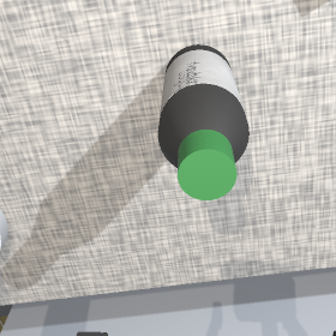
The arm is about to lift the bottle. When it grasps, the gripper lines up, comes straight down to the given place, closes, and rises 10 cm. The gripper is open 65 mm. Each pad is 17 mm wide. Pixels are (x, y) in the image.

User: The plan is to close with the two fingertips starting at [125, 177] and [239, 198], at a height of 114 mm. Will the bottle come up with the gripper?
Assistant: No.
